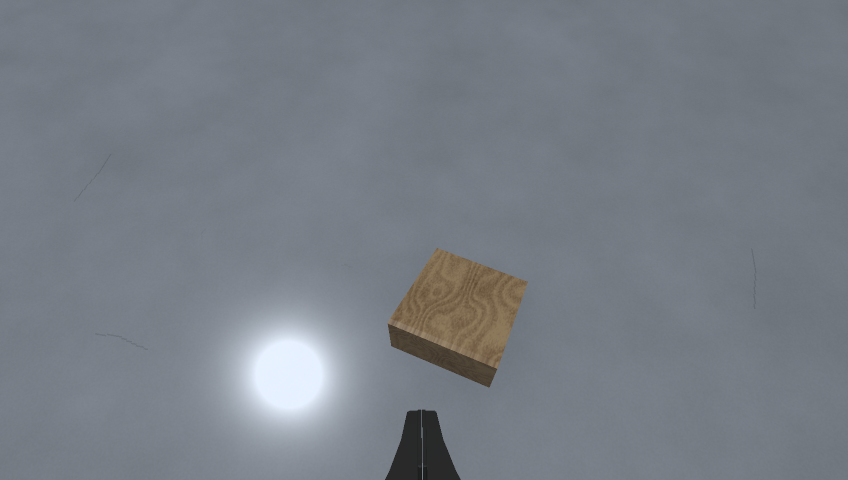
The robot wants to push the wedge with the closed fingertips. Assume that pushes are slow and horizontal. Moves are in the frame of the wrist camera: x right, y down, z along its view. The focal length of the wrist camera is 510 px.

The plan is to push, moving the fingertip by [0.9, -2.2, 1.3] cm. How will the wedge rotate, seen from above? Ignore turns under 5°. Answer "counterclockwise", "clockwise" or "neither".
neither

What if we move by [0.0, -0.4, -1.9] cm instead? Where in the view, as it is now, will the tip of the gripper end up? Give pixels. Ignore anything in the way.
[421, 426]

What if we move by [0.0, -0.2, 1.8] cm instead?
[422, 392]
